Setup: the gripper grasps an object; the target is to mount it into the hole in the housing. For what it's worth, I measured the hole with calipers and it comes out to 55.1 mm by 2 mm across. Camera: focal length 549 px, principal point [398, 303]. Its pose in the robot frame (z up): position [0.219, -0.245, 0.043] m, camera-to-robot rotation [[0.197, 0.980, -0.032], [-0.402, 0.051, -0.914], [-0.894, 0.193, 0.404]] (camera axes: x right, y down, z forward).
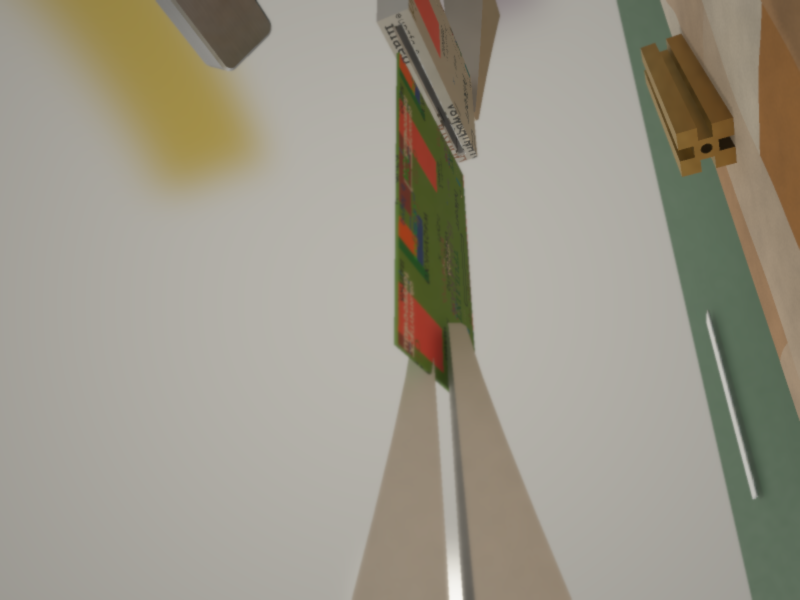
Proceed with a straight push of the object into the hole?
Yes. It's lined up and straight, so push it straight in.
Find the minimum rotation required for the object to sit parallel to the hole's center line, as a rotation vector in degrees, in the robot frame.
[0, 0, 0]
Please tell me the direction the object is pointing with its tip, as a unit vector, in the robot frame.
[-0.88, -0.47, 0.01]
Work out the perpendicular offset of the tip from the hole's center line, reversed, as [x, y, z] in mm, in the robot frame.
[0.2, -0.4, 0.0]
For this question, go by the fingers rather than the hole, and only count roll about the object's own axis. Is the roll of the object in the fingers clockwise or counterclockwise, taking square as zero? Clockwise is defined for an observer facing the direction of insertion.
counterclockwise
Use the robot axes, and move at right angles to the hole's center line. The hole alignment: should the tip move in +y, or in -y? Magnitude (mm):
-y, 0.4 mm
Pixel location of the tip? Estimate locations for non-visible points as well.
[434, 121]
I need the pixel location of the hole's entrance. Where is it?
[433, 98]
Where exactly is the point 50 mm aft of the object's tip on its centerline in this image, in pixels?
[439, 258]
